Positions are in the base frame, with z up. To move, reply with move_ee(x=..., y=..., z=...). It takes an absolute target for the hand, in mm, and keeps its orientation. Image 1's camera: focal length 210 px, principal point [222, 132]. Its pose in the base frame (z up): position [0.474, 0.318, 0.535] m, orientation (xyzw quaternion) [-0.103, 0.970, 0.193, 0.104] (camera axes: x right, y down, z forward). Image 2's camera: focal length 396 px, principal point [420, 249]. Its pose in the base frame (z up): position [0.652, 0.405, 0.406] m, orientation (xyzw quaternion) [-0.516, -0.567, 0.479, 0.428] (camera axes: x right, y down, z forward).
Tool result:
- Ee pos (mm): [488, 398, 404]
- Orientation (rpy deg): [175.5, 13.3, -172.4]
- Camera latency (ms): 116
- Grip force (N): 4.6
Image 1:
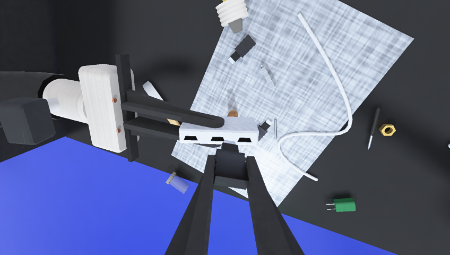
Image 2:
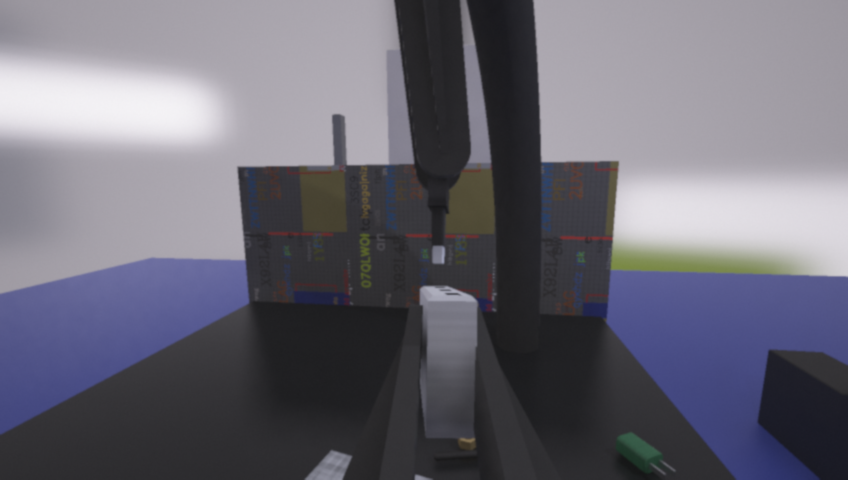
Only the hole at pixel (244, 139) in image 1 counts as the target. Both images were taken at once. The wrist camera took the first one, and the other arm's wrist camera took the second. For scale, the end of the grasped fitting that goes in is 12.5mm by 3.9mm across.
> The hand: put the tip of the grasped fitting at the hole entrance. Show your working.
Now at [488, 398, 404]
Move by [-11, 0, -13]
x: 488 - 11 = 477
y: 398 + 0 = 398
z: 404 - 13 = 391
Final answer: move_ee(x=477, y=398, z=391)

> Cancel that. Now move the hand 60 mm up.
move_ee(x=488, y=398, z=464)
